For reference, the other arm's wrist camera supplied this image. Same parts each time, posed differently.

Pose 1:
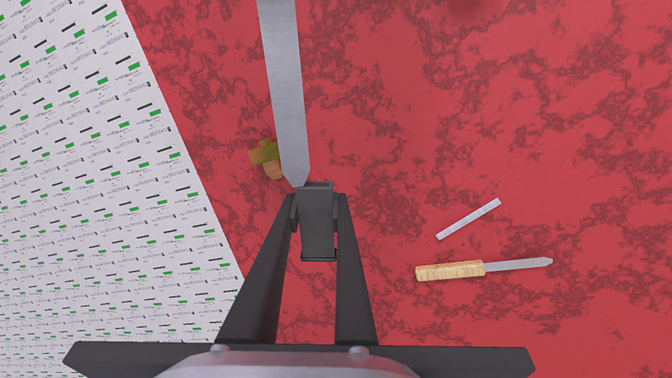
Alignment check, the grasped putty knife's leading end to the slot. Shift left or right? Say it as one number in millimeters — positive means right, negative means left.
7.1
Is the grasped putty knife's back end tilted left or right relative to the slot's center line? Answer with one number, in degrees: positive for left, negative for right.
1
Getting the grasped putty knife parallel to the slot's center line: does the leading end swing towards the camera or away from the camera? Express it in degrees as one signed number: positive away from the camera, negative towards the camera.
1
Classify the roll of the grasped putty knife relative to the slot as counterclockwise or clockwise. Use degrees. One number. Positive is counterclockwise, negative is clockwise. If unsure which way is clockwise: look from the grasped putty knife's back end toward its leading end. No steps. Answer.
14
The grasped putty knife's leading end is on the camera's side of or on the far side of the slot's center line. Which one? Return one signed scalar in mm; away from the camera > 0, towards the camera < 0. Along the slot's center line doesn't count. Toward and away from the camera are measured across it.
-1.8
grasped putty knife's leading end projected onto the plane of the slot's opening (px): (298, 187)
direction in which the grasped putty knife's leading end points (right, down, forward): [0.04, 0.85, 0.53]

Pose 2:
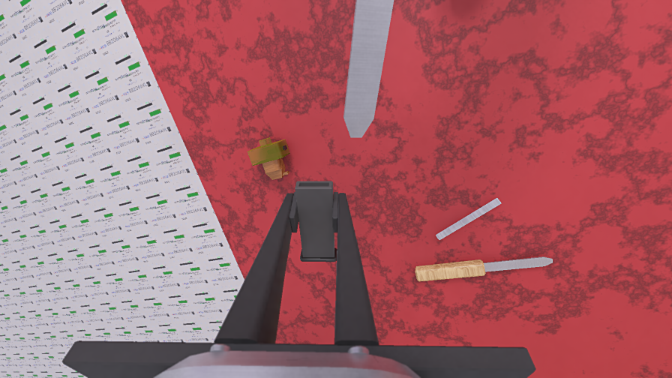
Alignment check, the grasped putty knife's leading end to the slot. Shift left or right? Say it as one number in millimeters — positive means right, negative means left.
-18.3
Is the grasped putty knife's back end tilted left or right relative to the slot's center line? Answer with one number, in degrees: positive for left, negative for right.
-6
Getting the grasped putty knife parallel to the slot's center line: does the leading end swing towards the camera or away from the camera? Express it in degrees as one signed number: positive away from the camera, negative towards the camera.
-2
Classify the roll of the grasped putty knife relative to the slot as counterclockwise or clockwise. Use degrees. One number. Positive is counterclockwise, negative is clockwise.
12
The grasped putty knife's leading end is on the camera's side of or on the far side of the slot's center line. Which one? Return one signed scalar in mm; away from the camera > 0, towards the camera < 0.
-1.2
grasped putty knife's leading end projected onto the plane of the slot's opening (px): (355, 184)
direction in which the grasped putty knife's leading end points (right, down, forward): [-0.09, 0.82, 0.57]

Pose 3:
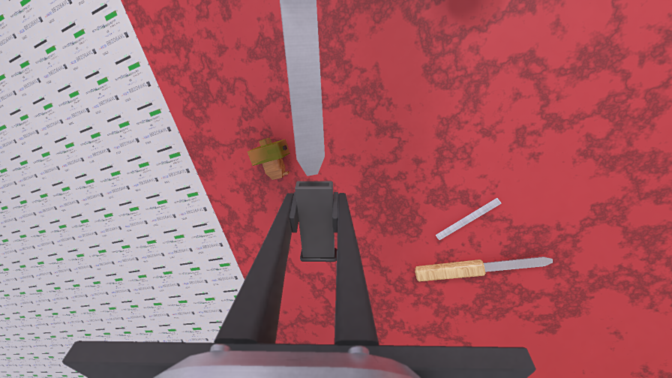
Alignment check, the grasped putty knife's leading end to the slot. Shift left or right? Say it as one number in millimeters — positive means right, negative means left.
0.6
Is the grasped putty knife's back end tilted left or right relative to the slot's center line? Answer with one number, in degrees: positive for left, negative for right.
0
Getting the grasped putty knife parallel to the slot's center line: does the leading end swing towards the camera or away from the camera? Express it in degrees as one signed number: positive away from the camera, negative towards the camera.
4
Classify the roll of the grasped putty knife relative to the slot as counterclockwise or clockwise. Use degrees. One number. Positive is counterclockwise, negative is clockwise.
19
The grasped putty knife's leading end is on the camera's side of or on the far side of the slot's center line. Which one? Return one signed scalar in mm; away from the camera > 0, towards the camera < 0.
-1.5
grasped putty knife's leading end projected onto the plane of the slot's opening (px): (313, 186)
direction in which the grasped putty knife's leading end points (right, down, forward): [0.03, 0.87, 0.49]

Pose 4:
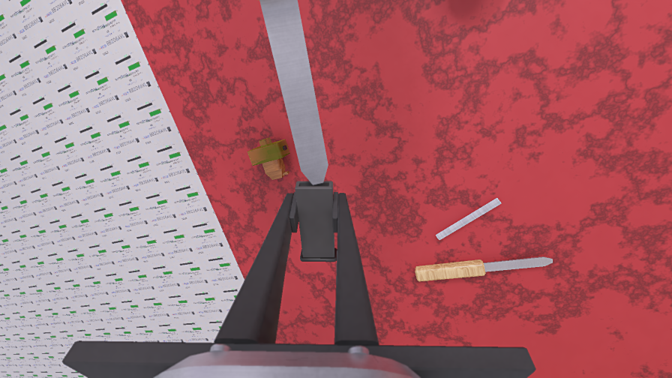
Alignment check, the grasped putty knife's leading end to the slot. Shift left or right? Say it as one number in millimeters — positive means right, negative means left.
-1.7
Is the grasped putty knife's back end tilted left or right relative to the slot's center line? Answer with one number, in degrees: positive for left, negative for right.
8
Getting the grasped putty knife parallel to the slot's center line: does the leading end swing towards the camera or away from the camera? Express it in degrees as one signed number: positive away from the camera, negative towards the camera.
3
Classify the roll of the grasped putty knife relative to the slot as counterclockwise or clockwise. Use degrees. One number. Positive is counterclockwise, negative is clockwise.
11
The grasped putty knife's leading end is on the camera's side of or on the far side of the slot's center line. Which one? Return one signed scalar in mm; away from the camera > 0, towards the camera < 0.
-1.5
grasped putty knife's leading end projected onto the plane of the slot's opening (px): (318, 185)
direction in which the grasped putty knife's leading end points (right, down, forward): [0.15, 0.85, 0.51]
